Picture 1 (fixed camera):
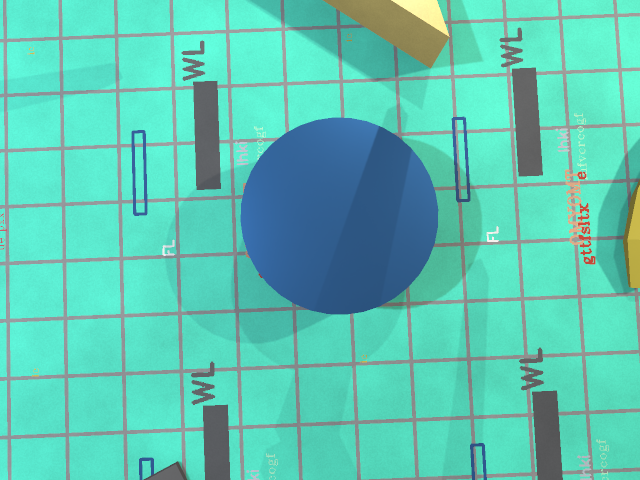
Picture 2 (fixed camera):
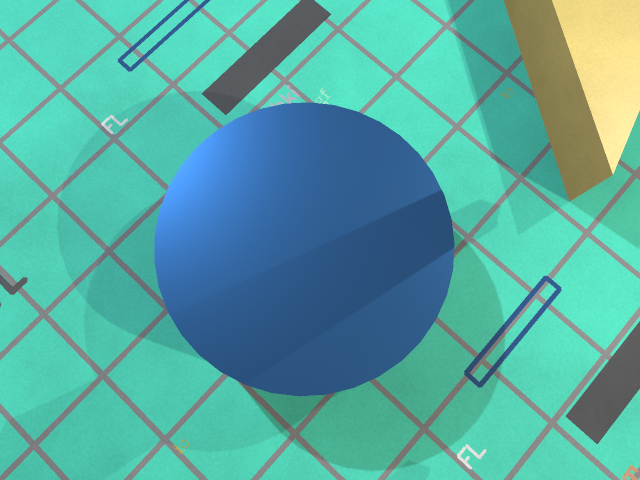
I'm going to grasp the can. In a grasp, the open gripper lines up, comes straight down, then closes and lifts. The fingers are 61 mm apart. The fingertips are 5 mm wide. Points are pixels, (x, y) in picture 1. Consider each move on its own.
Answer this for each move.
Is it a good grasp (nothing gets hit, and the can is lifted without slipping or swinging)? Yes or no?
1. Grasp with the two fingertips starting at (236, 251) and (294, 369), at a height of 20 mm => No
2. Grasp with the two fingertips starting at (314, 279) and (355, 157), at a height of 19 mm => No
